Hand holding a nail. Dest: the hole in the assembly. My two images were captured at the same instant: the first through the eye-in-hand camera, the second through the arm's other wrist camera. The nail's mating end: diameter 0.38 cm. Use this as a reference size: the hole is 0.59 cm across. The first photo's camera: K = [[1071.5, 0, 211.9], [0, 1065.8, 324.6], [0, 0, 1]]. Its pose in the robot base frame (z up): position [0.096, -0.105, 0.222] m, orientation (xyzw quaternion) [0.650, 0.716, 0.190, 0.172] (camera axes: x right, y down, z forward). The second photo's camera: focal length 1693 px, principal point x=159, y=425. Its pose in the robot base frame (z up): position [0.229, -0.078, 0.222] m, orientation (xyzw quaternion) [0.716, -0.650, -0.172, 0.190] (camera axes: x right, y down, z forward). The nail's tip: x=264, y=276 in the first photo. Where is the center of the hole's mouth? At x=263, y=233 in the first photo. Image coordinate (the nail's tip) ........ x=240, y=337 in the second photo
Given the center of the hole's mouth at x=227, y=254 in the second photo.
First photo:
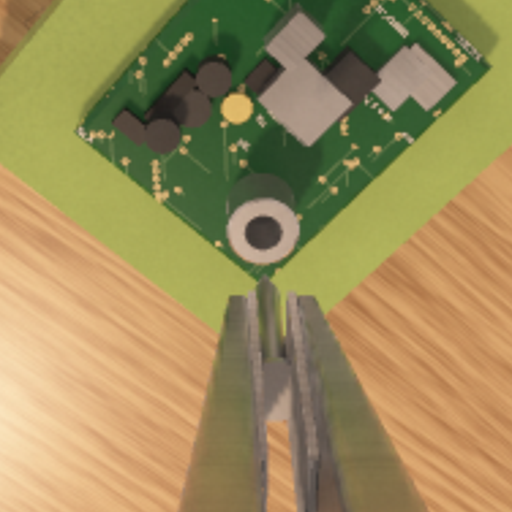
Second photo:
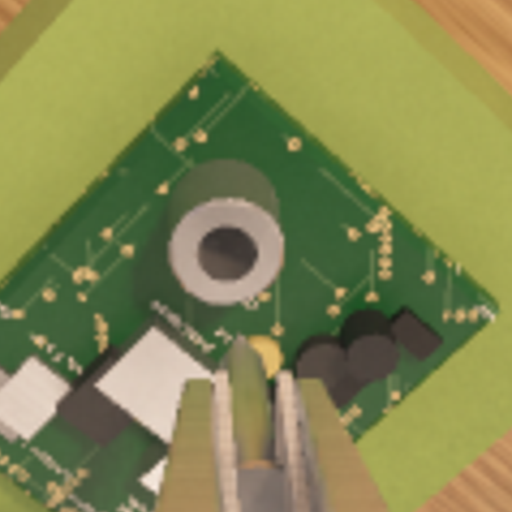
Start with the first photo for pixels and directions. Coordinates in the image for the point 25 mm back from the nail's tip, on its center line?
x=272, y=372

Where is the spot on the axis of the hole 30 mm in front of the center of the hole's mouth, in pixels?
x=273, y=330

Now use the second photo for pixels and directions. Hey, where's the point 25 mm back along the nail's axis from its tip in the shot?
x=254, y=485

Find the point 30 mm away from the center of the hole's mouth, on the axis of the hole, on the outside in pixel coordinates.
x=240, y=406

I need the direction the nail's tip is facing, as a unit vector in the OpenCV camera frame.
[0.00, -0.49, 0.87]

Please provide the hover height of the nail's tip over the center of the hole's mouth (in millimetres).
16.1 mm

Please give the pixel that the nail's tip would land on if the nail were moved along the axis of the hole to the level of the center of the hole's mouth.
x=233, y=262

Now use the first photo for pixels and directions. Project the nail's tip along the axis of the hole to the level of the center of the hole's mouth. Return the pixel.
x=259, y=228

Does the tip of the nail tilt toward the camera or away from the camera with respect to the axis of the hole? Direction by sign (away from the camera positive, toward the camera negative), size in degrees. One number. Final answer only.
0

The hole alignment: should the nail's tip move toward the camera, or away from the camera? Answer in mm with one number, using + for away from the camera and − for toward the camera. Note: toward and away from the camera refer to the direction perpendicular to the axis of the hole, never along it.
0.9
